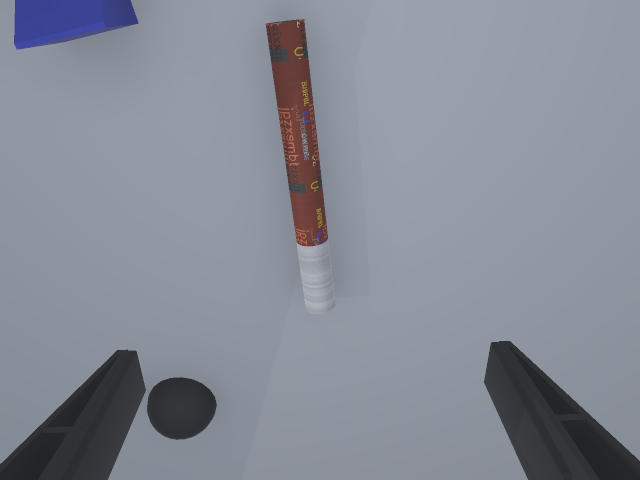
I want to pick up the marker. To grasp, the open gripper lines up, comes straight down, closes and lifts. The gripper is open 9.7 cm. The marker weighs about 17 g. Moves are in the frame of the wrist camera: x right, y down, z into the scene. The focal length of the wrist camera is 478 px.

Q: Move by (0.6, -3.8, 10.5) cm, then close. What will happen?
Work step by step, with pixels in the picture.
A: Open fingertips: (231, 236) and (424, 232)
Their height above the table: 0.7 cm
Way in: clear.
The fingers overlap it by 0.9 cm from their tips.
Width at the pads: 1.7 cm
Once gripped, the pads press on it head-on.
Weight: about 17 g
Center of mass: (305, 183), 2.8 cm horizontally from the middle of where it's gripped
The pads can hold that.
Answer: It's held firmly, and lifts cleanly.
